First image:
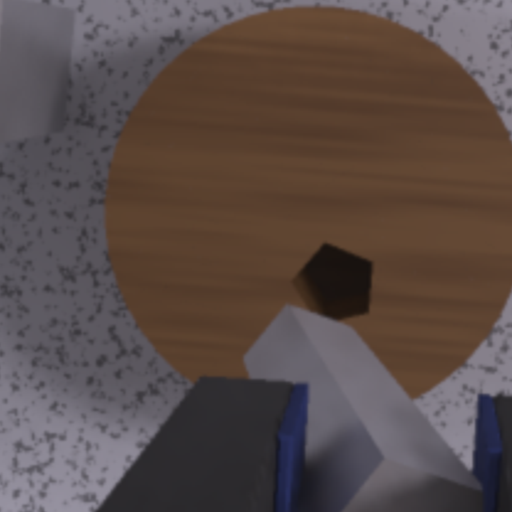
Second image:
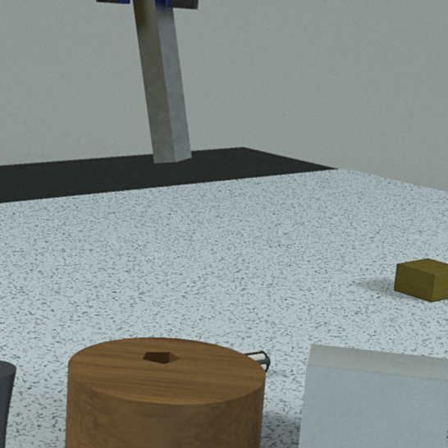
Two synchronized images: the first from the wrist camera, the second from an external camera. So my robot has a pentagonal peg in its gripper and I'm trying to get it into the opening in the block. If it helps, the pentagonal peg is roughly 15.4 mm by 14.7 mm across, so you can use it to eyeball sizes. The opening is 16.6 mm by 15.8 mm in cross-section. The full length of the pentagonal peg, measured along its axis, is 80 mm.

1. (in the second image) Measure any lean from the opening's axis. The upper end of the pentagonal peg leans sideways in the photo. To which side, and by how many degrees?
Left, 11°

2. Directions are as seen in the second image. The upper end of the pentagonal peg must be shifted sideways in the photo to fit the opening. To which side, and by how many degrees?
Right, 11°

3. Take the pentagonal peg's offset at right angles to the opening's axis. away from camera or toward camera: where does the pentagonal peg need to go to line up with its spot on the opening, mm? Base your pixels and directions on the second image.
away from camera, 2.3 mm

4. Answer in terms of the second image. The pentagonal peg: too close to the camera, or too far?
Too close

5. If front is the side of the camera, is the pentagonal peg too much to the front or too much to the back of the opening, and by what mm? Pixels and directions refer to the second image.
Too much to the front, 2.3 mm.
